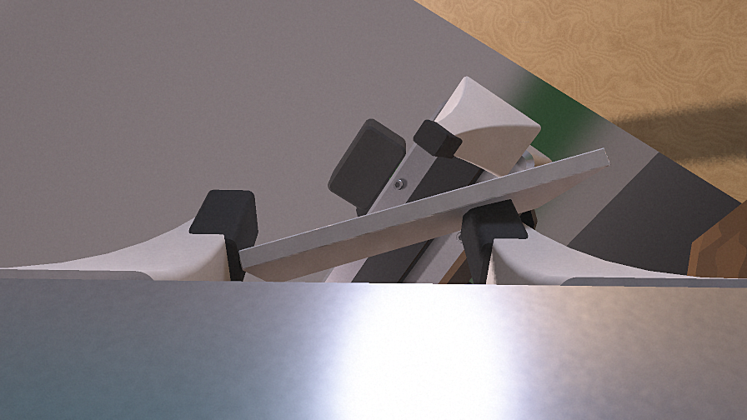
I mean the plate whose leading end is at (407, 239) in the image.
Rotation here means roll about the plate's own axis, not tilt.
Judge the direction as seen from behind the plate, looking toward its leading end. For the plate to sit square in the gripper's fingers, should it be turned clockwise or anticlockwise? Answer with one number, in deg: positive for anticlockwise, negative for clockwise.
-17
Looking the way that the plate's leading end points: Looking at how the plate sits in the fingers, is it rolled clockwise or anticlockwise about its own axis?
Anticlockwise
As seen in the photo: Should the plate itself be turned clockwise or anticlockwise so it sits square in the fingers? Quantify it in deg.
17° clockwise
